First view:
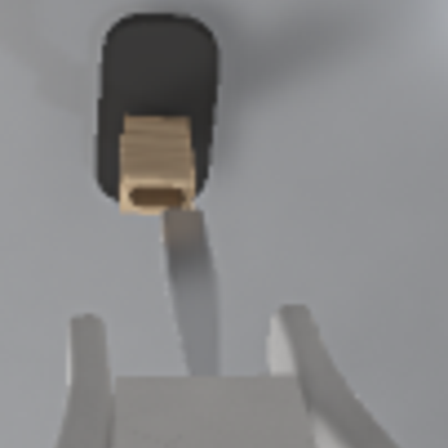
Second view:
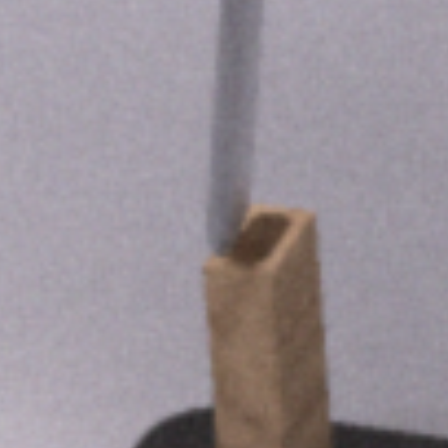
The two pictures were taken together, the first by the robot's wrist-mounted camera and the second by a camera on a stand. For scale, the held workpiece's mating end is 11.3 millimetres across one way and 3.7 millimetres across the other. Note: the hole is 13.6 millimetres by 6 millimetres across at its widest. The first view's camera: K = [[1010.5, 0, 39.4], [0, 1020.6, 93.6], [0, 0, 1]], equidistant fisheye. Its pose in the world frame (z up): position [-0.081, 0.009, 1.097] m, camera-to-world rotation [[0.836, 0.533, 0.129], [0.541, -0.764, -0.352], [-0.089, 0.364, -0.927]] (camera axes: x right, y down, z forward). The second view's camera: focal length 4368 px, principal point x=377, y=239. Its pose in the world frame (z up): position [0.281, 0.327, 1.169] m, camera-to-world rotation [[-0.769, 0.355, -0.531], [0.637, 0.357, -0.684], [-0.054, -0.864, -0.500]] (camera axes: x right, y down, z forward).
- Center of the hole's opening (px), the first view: x=157, y=197
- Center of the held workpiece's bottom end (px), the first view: x=181, y=211
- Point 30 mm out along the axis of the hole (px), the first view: x=159, y=262
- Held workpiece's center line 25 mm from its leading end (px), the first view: x=187, y=251
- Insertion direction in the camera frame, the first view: [0.09, -0.36, 0.93]
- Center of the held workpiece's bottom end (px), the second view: x=226, y=243
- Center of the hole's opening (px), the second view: x=259, y=237
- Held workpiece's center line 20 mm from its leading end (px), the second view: x=234, y=112
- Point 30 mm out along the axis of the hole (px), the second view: x=244, y=34
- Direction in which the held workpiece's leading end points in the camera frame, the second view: [-0.07, 0.84, 0.54]
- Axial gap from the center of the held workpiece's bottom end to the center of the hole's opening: 2 mm
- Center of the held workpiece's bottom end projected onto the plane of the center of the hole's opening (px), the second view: x=227, y=257
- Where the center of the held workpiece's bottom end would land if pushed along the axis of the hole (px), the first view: x=181, y=207

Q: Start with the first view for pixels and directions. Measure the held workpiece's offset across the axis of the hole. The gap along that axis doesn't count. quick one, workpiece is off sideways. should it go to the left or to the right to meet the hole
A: to the left

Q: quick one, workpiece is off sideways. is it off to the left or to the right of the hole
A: to the right

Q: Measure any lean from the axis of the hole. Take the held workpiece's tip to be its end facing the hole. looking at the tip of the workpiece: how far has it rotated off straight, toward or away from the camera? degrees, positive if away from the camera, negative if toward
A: +8°

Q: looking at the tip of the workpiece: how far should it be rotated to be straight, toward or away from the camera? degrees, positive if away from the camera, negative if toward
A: -8°

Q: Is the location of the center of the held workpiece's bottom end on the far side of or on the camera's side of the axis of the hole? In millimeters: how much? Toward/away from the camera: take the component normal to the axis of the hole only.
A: Far side, 3 mm

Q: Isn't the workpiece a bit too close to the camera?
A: No

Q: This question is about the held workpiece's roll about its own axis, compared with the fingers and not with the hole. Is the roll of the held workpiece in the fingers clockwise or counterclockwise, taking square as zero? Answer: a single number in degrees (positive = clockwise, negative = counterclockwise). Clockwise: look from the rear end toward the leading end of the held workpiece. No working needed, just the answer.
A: +1

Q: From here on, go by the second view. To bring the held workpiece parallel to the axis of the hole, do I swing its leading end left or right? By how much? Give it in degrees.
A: Right, 7°

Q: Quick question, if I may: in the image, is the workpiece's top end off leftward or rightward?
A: It is off 7° rightward.
